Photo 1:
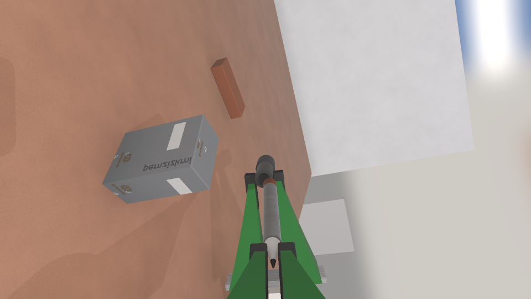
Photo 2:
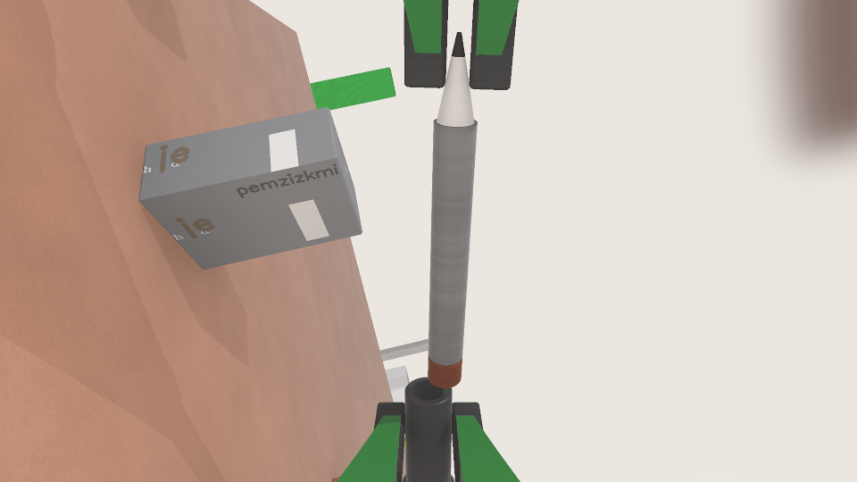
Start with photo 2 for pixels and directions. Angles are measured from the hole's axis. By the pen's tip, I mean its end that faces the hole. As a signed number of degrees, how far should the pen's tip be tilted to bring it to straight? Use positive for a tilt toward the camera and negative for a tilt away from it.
+10°

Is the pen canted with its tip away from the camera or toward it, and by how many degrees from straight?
Tip away from the camera, 10°

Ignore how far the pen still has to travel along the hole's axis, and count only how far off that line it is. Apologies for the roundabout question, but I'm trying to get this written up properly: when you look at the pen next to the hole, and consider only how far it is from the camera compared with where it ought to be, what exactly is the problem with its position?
It's too close to the camera

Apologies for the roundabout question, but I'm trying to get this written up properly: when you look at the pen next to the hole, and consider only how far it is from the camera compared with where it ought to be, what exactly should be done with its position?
Move it farther from the camera

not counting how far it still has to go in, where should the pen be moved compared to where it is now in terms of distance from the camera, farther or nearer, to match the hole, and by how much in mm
farther, 2.2 mm

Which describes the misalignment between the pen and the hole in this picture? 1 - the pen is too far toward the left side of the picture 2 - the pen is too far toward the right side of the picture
2

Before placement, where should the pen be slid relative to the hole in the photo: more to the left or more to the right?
It should be slid more to the left.
